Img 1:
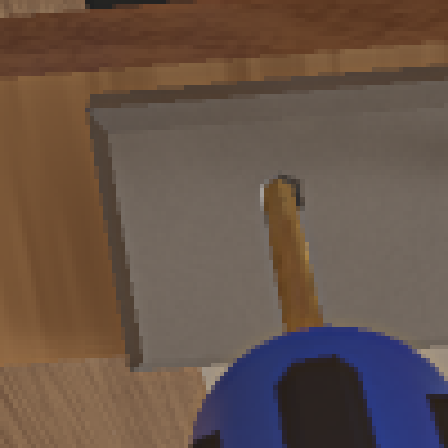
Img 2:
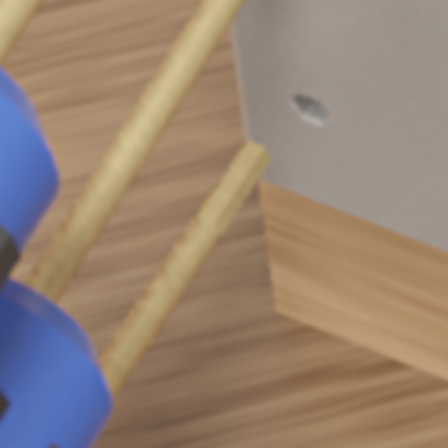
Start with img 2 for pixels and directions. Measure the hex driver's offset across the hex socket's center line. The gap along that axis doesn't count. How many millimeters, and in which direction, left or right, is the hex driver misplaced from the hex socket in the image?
2.2 mm, left

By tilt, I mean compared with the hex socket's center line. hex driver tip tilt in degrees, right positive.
2

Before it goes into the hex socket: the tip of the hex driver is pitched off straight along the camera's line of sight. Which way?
Away from the lens

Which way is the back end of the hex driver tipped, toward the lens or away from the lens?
Toward the lens

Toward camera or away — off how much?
0.9 mm away from the camera.
